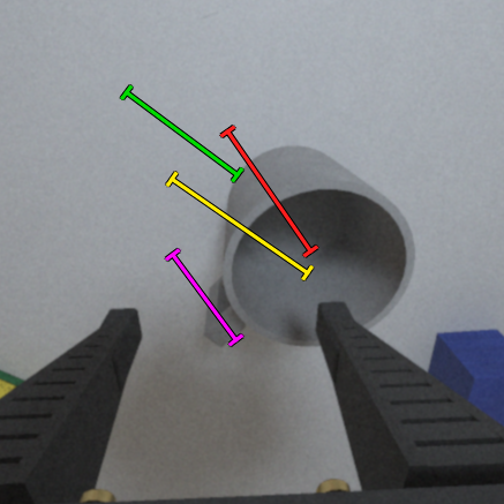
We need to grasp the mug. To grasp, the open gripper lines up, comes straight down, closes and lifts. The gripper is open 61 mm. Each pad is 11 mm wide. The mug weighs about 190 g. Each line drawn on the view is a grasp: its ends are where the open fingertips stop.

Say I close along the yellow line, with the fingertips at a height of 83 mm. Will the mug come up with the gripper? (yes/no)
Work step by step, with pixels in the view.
Open fingertips: [171, 179] and [307, 272]
Way in: clear.
Between the pads: nothing. They close 7 mm short of it.
Answer: no
